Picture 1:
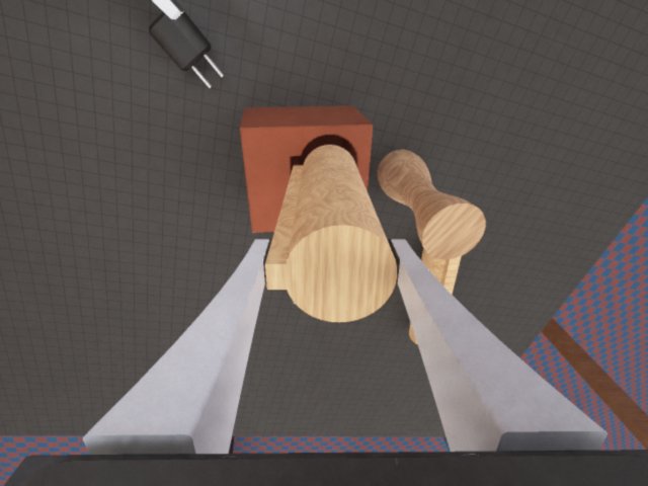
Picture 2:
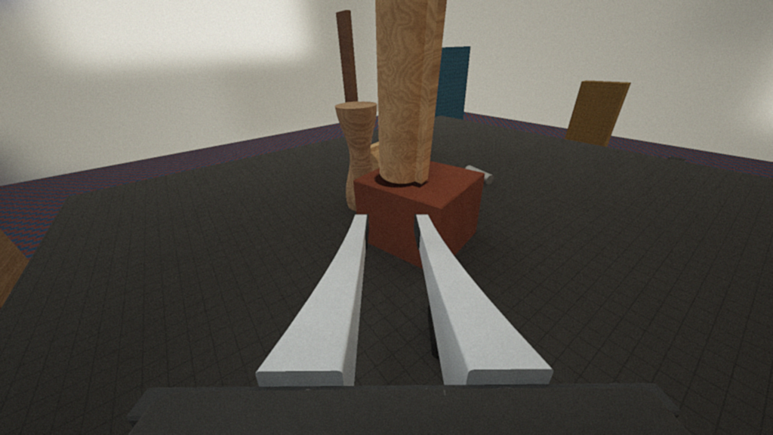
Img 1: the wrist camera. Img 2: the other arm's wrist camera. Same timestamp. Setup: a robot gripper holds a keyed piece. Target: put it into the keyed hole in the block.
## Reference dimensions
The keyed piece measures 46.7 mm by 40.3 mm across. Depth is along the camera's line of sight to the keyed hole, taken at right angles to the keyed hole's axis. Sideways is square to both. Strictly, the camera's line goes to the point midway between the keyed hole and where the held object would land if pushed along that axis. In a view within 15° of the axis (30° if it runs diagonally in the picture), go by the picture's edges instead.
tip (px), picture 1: (329, 172)
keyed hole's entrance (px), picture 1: (328, 164)
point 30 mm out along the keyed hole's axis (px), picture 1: (335, 179)
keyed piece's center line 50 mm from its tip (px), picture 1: (331, 192)
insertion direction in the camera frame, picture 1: [-0.14, -0.53, 0.83]
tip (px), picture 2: (400, 171)
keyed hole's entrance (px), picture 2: (398, 177)
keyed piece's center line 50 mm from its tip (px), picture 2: (402, 119)
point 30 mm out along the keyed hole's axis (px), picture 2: (397, 145)
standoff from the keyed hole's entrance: 0.0042 m
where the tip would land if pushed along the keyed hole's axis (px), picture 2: (401, 175)
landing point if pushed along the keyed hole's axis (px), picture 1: (328, 170)
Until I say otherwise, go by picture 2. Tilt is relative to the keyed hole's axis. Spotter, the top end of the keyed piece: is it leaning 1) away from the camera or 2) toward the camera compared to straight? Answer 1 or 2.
2
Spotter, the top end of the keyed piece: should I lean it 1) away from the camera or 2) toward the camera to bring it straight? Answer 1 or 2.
1
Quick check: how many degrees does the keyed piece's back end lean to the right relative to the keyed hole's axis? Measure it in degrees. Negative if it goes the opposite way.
2
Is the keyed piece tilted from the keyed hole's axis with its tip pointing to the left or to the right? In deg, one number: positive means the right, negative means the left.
-2
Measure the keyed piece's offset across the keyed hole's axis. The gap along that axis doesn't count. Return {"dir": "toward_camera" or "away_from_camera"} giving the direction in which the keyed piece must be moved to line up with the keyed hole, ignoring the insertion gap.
{"dir": "toward_camera"}
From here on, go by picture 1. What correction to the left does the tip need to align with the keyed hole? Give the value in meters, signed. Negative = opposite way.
-0.0019
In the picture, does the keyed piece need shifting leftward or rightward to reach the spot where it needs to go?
It needs shifting rightward.
